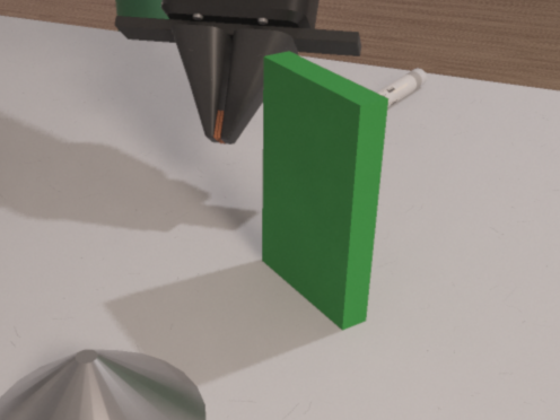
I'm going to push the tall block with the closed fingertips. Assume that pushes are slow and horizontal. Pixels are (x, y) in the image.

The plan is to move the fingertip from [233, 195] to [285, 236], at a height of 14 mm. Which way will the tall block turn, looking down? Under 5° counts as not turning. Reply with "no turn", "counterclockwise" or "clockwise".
no turn

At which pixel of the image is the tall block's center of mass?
[315, 191]

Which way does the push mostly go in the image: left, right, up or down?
right
